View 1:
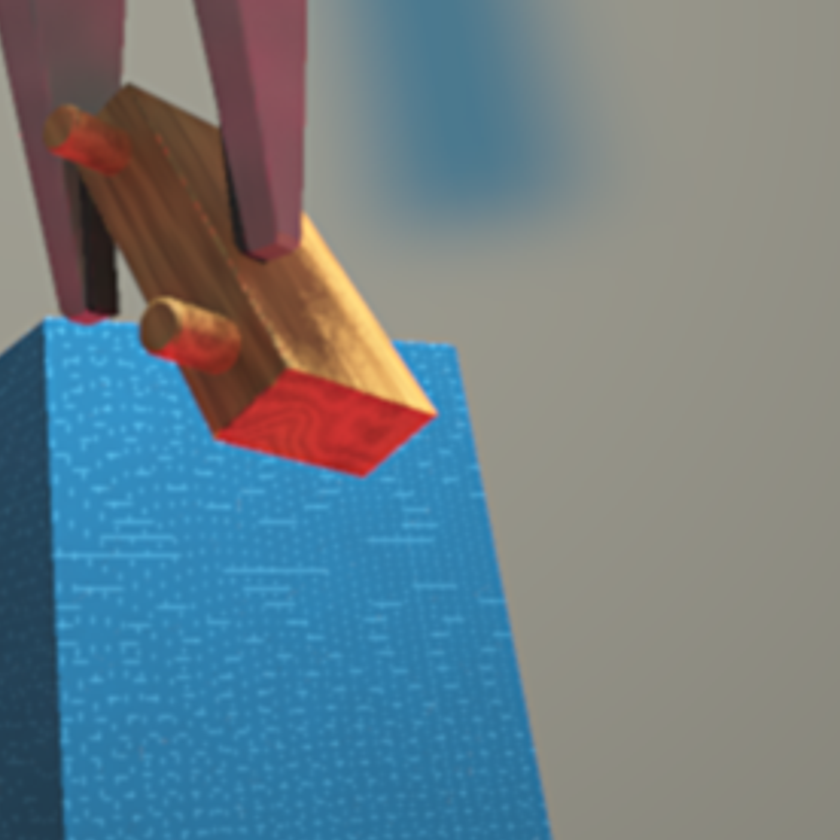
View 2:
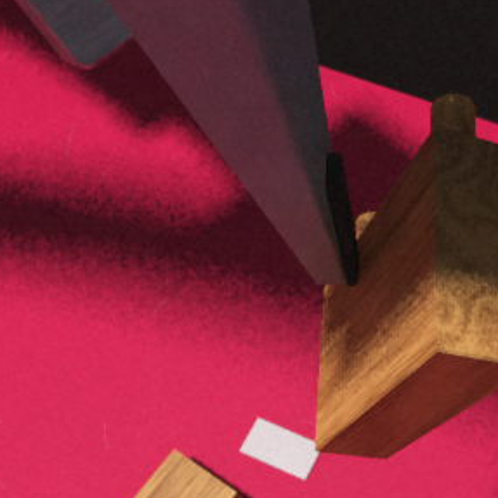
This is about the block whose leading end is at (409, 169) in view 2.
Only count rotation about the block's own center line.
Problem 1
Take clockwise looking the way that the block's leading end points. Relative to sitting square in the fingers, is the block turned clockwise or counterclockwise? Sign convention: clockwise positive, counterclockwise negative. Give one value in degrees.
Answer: 24.4
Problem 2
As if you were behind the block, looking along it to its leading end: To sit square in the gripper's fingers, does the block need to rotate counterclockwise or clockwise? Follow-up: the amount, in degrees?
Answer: 24.4° counterclockwise
